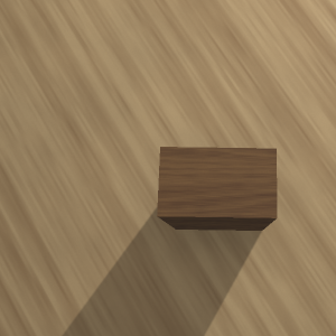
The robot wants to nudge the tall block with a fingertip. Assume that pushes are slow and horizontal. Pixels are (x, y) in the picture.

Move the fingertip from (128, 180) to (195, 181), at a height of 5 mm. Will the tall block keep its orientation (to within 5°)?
No.

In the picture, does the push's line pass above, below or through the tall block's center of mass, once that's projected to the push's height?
Above it

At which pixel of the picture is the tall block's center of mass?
(218, 195)

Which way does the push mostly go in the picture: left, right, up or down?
right
